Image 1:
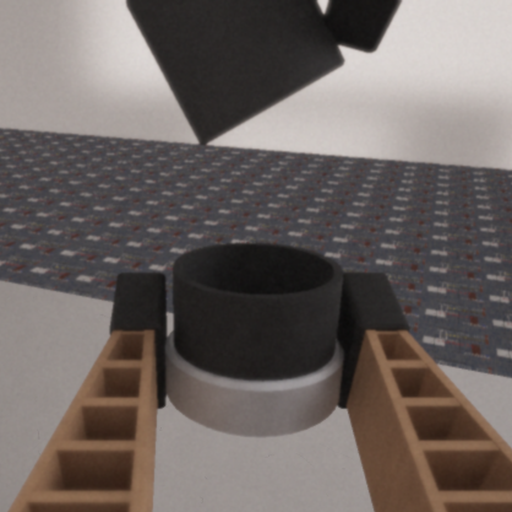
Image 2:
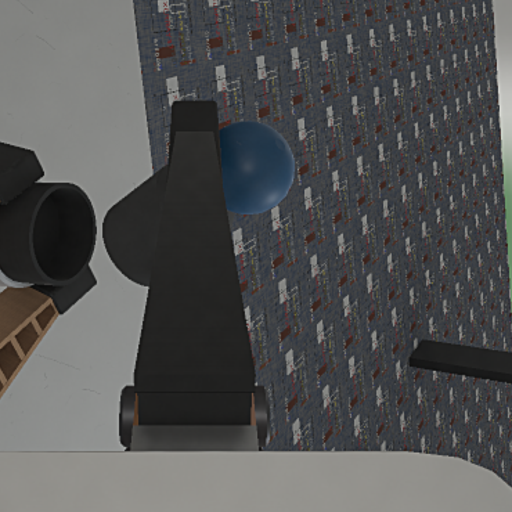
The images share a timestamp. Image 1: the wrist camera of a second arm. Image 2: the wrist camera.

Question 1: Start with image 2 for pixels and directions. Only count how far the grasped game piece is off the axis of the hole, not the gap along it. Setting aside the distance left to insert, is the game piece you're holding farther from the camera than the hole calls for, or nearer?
Nearer
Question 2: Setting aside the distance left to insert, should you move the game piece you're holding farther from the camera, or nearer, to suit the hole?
Farther
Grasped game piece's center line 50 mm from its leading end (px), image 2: [272, 150]
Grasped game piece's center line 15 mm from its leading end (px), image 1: [224, 12]
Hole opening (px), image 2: [64, 233]
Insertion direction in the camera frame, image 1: [0.00, 0.93, 0.37]
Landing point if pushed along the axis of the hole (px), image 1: [263, 270]
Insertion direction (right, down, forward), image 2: [-0.86, 0.05, 0.51]
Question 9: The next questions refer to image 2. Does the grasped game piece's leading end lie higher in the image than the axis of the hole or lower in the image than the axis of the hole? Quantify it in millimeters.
Lower, 2 mm
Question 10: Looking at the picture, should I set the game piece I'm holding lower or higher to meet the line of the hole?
higher
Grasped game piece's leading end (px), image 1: [271, 106]
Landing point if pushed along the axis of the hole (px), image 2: [62, 240]
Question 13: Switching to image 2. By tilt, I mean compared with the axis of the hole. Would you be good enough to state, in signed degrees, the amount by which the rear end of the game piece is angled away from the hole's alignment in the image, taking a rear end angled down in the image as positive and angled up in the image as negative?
-27°
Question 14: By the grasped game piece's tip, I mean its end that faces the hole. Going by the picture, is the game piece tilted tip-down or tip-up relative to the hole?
tip-down
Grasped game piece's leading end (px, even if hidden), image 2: [139, 243]
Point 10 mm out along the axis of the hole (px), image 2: [92, 234]
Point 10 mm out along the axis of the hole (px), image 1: [259, 208]
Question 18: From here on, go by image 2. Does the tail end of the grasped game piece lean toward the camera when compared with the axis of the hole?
Yes
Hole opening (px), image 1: [256, 266]
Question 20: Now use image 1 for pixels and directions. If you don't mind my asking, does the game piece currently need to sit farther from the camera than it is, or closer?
farther
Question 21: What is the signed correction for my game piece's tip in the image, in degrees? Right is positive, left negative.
-30°
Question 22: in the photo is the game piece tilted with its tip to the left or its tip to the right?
right
